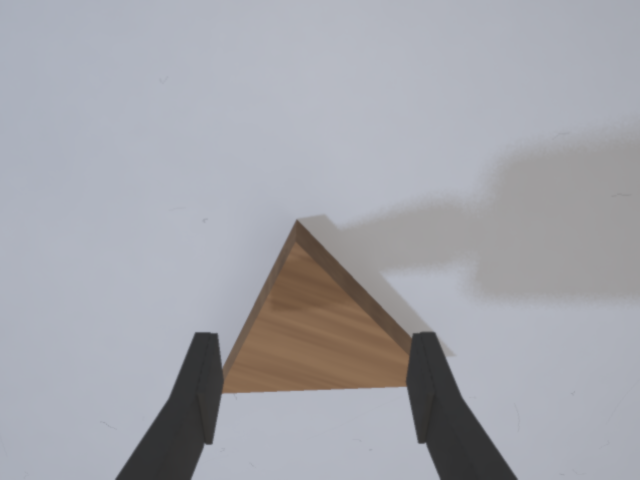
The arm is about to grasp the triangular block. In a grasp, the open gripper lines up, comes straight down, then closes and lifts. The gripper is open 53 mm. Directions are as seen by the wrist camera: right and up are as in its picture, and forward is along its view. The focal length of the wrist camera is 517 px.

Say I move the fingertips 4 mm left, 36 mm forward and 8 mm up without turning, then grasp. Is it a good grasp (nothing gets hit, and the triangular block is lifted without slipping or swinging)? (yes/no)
no

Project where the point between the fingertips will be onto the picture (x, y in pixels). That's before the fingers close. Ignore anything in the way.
(304, 310)

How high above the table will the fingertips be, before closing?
7 mm
